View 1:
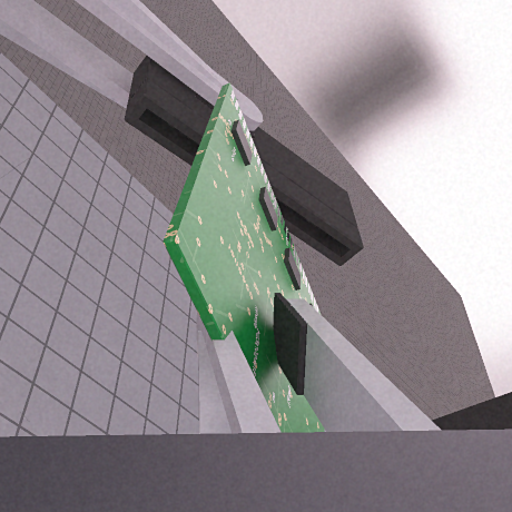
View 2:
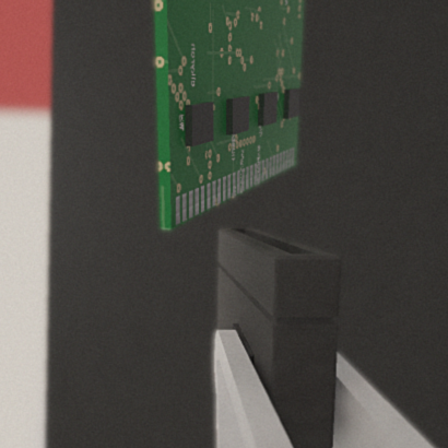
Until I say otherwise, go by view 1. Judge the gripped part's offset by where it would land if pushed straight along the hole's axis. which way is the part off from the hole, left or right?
right
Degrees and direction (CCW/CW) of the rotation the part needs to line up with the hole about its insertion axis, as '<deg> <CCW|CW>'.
28 CCW
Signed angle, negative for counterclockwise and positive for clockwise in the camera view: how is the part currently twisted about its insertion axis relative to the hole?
28°
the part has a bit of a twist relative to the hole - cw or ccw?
cw
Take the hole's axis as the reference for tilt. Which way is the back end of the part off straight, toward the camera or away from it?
Toward the camera, by 9°.
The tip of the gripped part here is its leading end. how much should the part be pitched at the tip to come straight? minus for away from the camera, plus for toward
+9°
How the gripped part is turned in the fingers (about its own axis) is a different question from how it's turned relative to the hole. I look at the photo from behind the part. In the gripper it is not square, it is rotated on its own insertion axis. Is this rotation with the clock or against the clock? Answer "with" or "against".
against
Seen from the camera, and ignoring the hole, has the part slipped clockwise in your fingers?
No
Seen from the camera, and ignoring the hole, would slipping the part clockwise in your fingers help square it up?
Yes
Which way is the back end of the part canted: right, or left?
It's canted left.
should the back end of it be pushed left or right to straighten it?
right
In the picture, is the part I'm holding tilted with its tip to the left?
No
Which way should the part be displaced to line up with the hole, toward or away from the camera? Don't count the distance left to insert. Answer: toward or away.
toward
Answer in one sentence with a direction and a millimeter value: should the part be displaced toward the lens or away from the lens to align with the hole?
It should be displaced 1.3 mm toward the lens.
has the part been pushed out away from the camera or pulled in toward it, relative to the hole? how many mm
pushed out away from the camera, 1.3 mm
